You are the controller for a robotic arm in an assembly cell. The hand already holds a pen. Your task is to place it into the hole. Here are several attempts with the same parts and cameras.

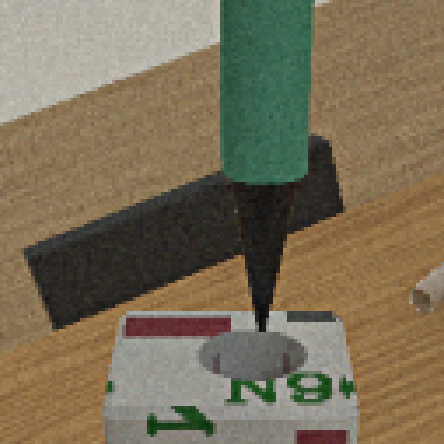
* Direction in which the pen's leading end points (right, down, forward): [0.00, 0.82, 0.58]

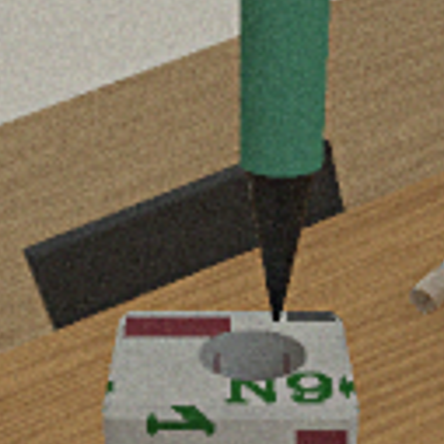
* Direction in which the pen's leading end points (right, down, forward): [0.00, 0.82, 0.58]

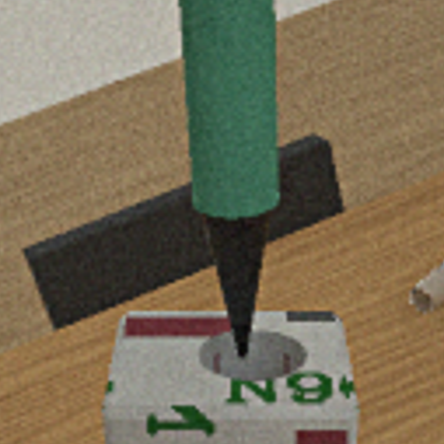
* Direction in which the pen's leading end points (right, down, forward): [0.05, 0.80, 0.60]

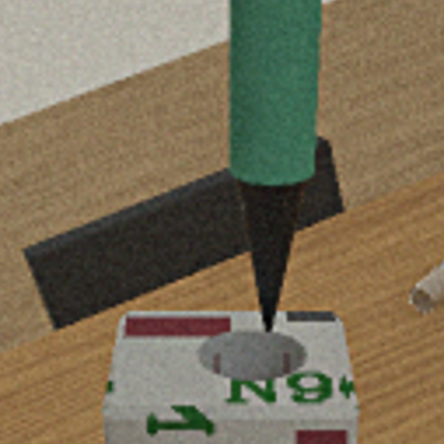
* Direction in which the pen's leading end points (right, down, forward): [0.00, 0.82, 0.58]

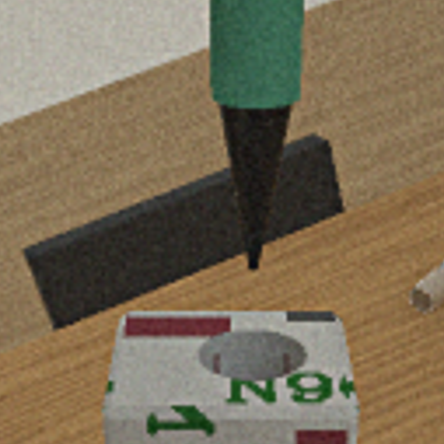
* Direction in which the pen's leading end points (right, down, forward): [0.00, 0.82, 0.58]
